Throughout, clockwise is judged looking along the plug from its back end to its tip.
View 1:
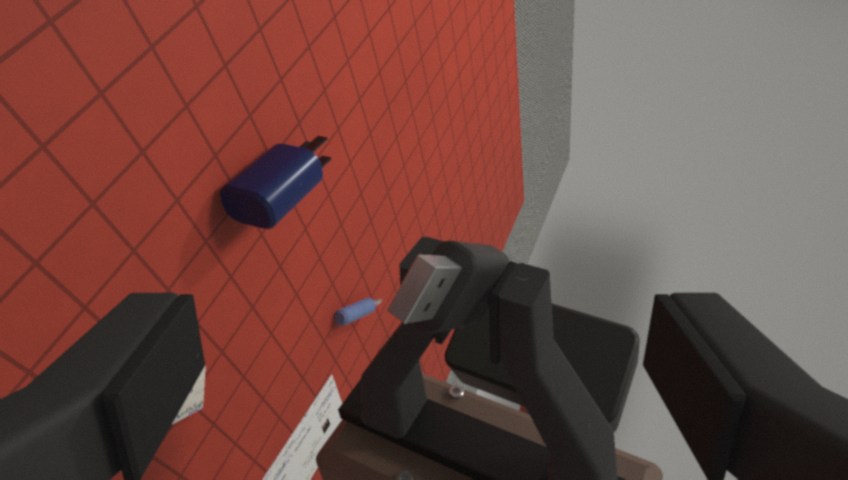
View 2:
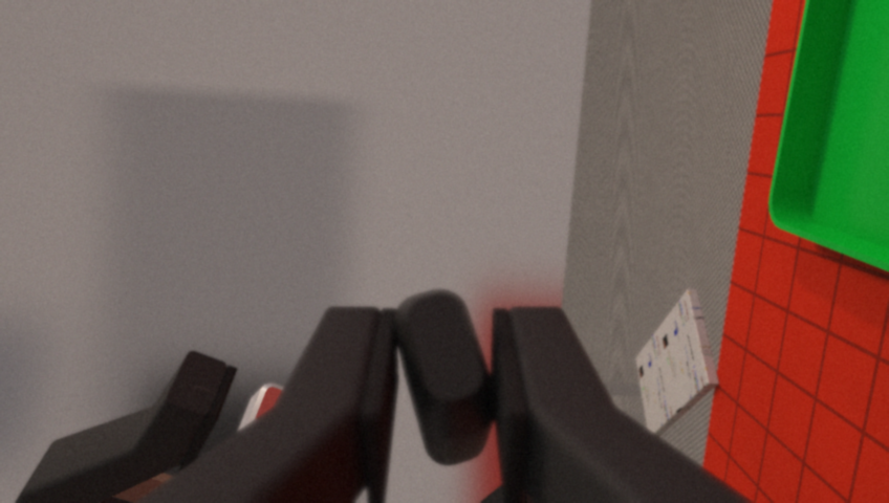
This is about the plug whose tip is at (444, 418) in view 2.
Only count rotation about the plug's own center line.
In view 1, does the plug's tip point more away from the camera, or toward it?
toward

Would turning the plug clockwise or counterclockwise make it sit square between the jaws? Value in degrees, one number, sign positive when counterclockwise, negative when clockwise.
-17
